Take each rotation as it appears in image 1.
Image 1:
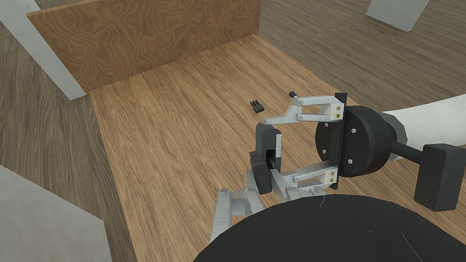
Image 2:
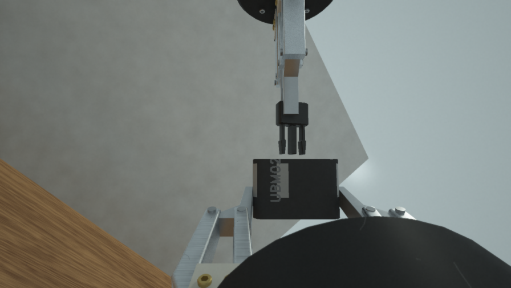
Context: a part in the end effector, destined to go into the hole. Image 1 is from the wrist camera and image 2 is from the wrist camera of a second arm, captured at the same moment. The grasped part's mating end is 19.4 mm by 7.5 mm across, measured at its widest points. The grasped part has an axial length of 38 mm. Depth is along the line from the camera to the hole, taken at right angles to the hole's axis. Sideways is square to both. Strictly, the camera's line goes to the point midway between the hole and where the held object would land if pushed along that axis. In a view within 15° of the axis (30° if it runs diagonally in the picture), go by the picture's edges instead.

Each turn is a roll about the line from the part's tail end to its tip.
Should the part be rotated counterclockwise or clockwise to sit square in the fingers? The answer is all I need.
Clockwise
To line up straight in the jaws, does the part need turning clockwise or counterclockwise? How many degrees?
Clockwise, 13°
